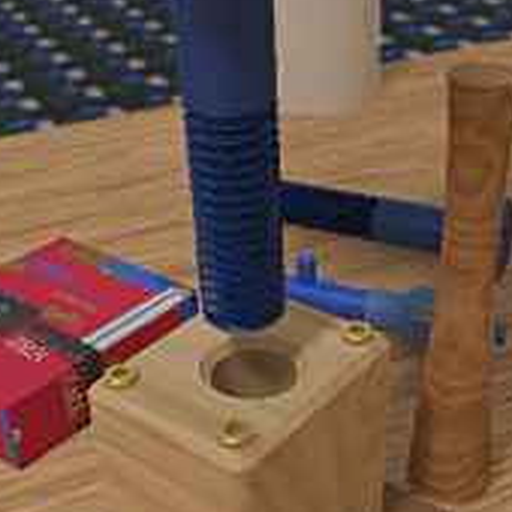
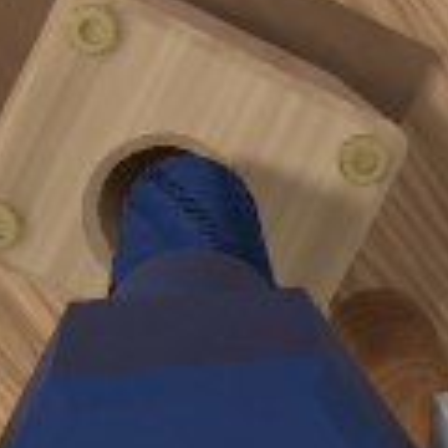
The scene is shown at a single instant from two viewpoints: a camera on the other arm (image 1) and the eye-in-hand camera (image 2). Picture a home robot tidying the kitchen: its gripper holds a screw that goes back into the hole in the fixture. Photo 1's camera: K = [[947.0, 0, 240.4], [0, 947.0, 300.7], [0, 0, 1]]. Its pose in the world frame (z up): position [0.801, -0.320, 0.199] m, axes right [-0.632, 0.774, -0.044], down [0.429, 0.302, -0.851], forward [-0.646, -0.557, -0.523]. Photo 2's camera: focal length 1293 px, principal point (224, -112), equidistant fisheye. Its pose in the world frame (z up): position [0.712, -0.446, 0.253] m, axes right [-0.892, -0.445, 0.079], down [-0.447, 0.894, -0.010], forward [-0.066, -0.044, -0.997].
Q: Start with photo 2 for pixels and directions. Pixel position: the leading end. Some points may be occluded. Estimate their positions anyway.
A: (189, 218)
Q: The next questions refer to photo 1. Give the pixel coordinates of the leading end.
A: (243, 310)
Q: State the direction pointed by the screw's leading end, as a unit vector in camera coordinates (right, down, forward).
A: [0.06, 0.83, 0.56]
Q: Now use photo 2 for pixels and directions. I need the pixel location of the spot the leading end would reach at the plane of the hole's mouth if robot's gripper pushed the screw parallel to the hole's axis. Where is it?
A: (184, 198)
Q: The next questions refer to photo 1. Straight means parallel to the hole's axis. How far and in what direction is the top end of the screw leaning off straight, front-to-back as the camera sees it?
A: 2.4° toward the camera
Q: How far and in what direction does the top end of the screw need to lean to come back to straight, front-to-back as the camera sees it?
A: 2.4° away from the camera
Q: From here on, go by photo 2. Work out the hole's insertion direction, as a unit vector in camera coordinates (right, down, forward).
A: [-0.08, 0.01, 1.00]
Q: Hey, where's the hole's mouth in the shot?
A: (164, 213)
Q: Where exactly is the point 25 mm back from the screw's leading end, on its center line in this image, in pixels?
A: (191, 278)
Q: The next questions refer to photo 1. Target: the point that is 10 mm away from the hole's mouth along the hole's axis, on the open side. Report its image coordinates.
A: (251, 320)
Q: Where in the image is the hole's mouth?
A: (253, 365)
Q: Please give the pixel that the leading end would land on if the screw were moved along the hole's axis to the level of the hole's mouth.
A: (246, 356)
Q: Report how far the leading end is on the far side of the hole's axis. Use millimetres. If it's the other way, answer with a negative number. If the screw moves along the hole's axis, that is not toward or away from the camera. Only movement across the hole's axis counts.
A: 3
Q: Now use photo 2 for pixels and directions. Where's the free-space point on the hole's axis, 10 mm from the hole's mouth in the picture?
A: (167, 233)
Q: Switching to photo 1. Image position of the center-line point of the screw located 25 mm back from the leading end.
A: (235, 189)
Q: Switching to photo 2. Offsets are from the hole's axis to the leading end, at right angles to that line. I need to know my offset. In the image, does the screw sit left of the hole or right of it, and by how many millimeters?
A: Right of it, 3 mm
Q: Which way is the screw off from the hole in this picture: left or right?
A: right
